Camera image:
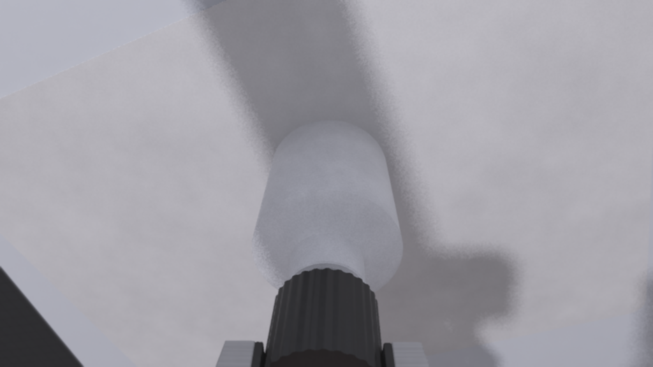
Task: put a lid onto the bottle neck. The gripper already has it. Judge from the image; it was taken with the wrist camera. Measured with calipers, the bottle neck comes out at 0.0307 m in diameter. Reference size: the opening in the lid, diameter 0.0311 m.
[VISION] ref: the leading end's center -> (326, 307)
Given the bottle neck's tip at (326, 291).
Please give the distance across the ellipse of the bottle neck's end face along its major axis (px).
77

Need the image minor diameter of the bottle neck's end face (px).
53

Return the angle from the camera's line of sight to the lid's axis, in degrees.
47

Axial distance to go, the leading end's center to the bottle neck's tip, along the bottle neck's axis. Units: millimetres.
16.6 mm

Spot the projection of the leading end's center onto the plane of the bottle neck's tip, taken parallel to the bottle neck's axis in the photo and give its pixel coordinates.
(326, 271)

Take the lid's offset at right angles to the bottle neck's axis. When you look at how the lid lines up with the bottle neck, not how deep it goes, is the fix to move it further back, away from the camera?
Yes

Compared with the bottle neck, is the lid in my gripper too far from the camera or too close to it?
It's too close to the camera.

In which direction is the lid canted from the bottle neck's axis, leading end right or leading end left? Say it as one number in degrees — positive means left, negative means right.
-1

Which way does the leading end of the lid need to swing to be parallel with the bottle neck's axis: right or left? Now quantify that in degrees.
1° left

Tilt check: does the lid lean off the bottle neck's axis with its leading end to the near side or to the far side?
Far side
